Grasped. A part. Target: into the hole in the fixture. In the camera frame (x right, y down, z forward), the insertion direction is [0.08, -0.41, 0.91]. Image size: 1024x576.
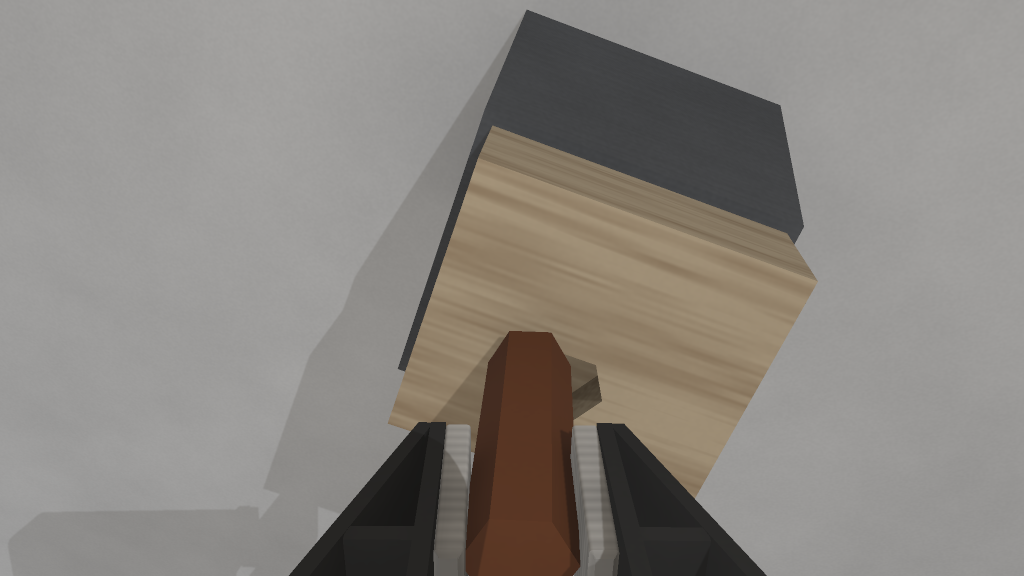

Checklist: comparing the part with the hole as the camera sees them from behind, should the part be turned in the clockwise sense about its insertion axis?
Yes

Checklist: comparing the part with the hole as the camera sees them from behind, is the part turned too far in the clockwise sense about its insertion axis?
No

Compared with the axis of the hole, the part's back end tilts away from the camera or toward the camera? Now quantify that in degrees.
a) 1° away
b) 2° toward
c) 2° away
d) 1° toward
b

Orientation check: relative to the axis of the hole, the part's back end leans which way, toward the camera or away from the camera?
toward

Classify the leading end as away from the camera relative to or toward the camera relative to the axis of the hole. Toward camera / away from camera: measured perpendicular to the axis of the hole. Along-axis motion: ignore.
toward

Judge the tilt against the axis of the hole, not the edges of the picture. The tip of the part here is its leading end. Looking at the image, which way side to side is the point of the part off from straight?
Left

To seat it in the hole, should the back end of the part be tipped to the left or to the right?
left
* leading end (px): (529, 363)
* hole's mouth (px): (563, 387)
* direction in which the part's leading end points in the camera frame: [0.04, -0.38, 0.92]
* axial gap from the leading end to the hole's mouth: 2.4 mm
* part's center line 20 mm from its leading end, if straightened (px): (517, 457)
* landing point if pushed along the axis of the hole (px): (530, 354)
